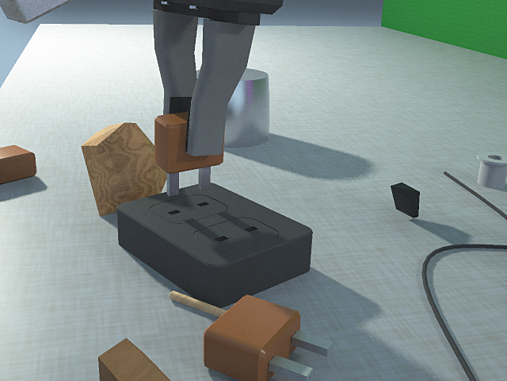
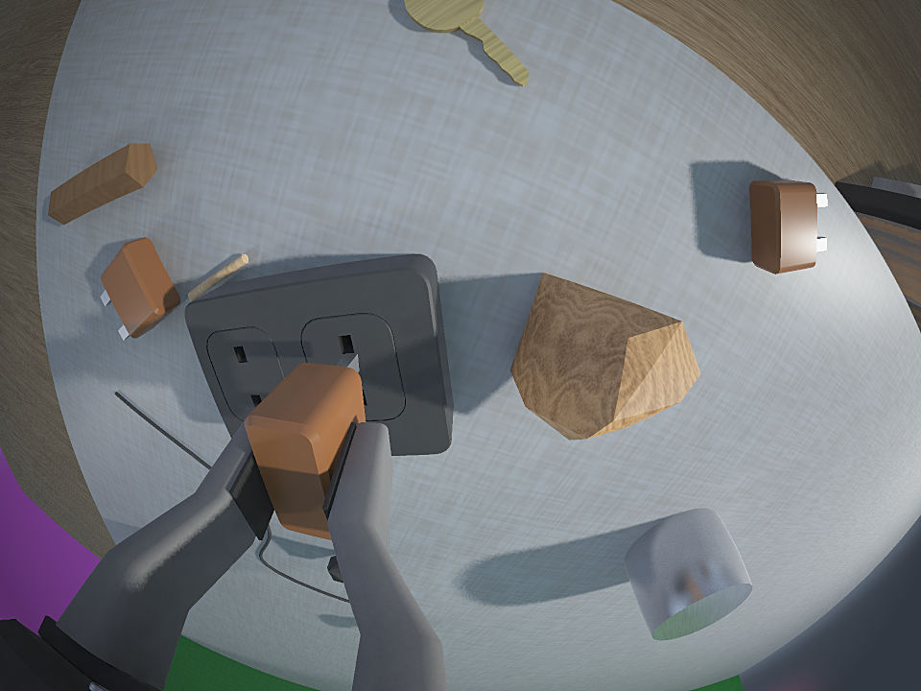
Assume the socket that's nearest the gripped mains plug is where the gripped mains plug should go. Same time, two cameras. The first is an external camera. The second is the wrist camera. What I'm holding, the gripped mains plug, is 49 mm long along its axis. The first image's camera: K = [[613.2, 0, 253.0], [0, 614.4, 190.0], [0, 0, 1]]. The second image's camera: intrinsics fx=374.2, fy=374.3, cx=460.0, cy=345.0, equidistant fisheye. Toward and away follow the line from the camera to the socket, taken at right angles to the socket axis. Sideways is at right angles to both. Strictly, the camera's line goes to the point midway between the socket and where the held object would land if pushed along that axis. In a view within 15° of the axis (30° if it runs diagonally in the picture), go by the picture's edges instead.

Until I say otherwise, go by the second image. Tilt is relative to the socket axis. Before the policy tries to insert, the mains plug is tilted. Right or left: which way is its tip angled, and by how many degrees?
Right, 4 degrees
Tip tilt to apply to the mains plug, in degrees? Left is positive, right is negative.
+4°
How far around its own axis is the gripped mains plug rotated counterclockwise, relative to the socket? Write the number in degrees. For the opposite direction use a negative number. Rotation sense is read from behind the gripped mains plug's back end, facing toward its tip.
-8
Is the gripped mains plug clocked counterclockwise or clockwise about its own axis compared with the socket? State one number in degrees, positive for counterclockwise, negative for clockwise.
-8
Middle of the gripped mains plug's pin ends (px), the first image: x=188, y=191
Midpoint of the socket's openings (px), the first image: x=188, y=208
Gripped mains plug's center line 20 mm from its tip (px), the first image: x=189, y=161
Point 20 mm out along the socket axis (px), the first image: x=188, y=177
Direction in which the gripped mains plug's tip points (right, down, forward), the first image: [-0.07, 0.90, 0.43]
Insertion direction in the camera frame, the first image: [-0.03, 0.93, 0.36]
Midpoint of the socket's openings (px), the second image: x=352, y=372
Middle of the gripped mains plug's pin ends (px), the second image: x=356, y=390
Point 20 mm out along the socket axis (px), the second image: x=336, y=401
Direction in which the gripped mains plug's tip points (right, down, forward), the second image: [0.10, -0.40, 0.91]
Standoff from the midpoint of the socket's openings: 9 mm
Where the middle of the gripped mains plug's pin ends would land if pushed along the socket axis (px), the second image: x=363, y=376
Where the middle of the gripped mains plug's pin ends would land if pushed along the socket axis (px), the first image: x=188, y=205
